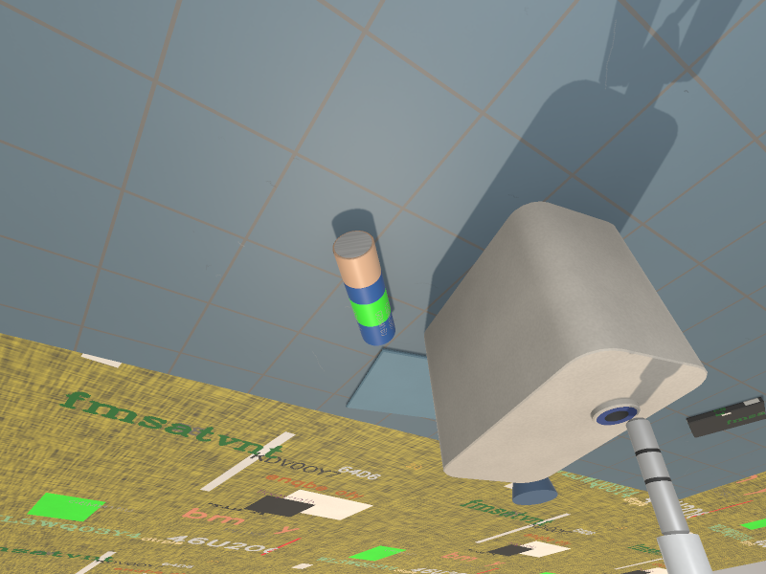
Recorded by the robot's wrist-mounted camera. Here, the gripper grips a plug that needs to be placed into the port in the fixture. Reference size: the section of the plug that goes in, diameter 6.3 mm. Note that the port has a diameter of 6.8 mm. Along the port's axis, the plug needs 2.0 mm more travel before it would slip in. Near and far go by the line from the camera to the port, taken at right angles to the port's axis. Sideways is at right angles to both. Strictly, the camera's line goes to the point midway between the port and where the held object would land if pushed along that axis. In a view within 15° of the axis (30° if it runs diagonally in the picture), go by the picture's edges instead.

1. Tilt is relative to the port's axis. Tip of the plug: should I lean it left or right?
Left.
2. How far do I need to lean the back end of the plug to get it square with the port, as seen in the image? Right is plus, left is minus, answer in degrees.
6°
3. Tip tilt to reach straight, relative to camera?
3° away from the camera.
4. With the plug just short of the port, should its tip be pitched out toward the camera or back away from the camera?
Back away from the camera
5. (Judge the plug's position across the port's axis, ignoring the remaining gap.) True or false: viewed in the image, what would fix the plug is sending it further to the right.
False
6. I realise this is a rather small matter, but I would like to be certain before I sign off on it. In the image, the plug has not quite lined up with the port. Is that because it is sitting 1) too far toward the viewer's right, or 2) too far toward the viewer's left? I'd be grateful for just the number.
1
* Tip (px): [636, 420]
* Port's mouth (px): [616, 416]
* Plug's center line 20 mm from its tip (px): [662, 493]
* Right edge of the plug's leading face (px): [644, 418]
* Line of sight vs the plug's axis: 72°
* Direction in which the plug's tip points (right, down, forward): [0.00, -0.79, 0.61]
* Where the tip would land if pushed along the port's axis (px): [633, 413]
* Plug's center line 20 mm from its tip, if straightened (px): [670, 491]
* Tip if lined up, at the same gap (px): [619, 422]
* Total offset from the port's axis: 4.8 mm
